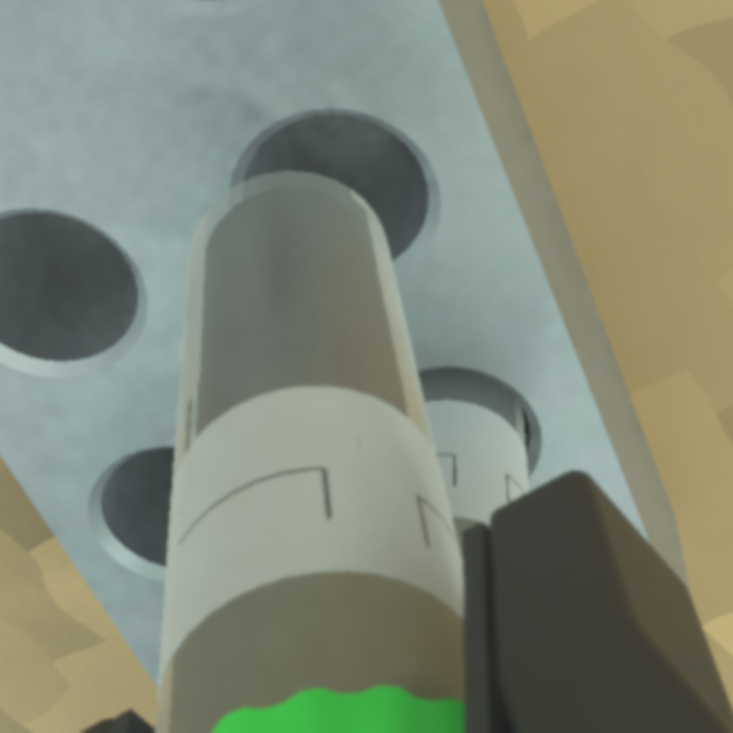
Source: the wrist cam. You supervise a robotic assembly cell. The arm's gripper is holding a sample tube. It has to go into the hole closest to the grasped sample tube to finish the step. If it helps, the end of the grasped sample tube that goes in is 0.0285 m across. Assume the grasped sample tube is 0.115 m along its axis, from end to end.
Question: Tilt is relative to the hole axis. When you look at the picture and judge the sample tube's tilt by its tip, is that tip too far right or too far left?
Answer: The tip is too far left.
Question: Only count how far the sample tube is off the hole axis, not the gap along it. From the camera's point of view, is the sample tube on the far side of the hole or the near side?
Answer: The near side
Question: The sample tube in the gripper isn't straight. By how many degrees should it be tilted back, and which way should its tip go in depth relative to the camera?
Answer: 7°, tip toward the camera
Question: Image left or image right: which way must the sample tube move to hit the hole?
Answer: Image right
